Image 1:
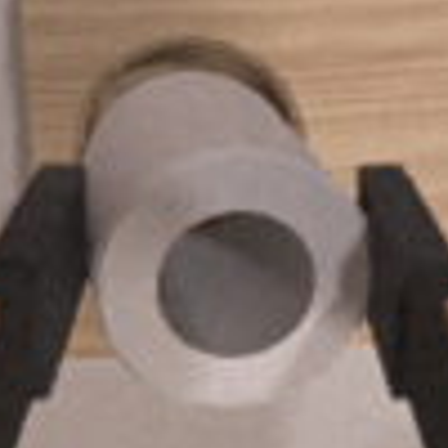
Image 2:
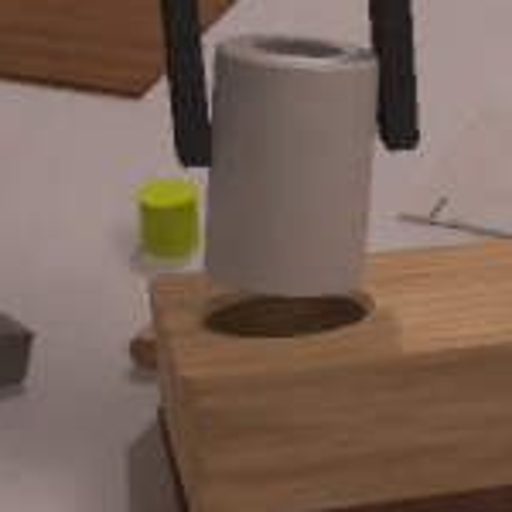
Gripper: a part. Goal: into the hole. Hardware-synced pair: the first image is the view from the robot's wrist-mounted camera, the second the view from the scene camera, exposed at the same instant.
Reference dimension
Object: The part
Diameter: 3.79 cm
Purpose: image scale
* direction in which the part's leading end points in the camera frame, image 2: [-0.11, 0.95, 0.30]
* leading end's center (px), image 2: (283, 274)
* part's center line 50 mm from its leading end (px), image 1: (232, 275)
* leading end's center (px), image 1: (189, 176)
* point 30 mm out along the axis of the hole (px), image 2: (275, 188)

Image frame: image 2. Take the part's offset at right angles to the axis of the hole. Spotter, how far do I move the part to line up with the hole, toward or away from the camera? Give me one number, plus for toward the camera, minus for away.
-2.1 mm

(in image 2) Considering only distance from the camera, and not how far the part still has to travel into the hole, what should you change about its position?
Move it farther from the camera

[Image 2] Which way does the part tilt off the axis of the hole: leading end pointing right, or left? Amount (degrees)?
left, 8.0°

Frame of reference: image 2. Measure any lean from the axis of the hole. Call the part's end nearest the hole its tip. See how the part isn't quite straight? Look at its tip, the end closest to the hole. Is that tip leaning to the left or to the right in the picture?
Left
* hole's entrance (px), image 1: (189, 151)
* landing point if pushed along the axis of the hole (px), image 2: (287, 312)
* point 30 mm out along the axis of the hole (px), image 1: (184, 199)
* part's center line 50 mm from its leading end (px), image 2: (297, 66)
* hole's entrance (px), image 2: (285, 309)
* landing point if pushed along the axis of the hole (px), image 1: (191, 162)

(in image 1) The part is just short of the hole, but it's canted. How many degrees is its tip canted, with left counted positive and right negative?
+8.0°

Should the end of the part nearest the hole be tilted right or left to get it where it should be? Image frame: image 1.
right

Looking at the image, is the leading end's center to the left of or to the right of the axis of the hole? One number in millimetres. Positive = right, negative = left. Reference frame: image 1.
0.5
